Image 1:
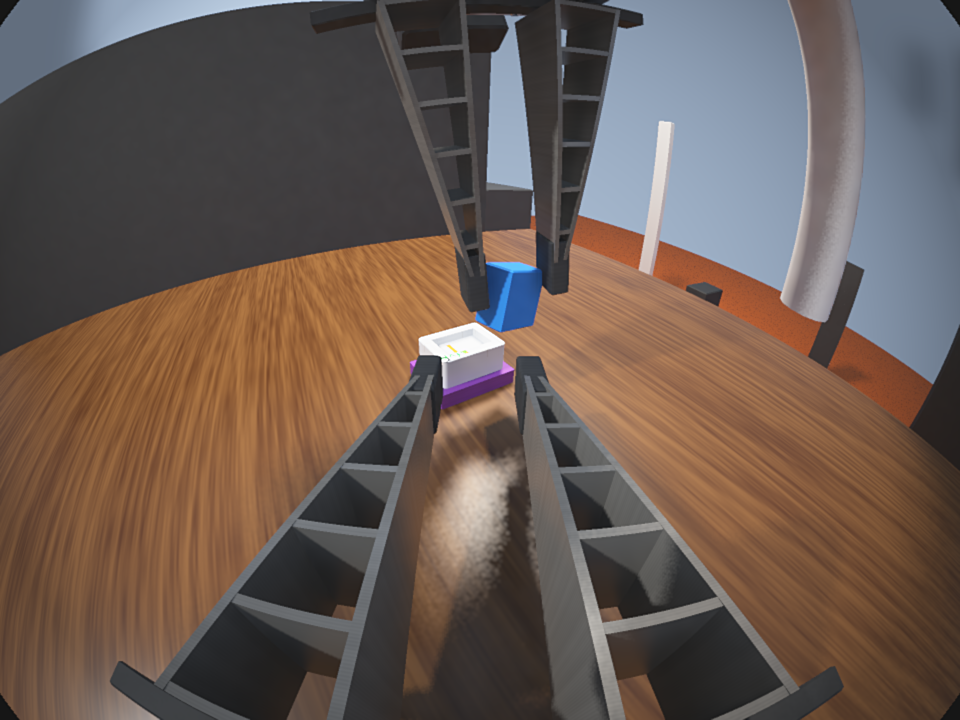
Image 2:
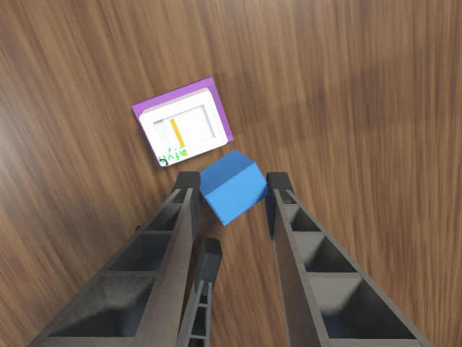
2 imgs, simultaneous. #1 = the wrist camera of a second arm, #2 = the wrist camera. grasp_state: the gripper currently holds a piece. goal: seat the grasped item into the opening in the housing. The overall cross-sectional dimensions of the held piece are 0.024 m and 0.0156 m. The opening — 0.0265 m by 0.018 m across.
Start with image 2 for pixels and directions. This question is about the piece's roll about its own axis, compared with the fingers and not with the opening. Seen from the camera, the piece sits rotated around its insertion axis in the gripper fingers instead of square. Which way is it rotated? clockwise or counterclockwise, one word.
counterclockwise
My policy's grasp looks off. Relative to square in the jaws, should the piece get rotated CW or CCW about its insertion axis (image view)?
CW
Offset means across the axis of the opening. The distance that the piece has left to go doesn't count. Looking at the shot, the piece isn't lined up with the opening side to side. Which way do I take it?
Left
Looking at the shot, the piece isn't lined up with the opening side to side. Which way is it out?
Right
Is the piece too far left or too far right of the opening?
right
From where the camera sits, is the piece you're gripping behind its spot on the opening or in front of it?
Behind
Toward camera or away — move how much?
20.5 mm toward the camera.
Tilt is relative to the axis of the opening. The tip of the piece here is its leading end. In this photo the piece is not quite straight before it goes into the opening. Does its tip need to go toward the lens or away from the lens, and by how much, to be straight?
Toward the lens, 3°
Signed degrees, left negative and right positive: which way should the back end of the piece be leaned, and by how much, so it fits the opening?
-10°
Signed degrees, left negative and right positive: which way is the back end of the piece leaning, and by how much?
+10°
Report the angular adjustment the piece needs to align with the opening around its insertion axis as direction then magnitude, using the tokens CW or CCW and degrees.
CW 11
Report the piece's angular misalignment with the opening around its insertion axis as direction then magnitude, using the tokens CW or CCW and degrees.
CCW 11
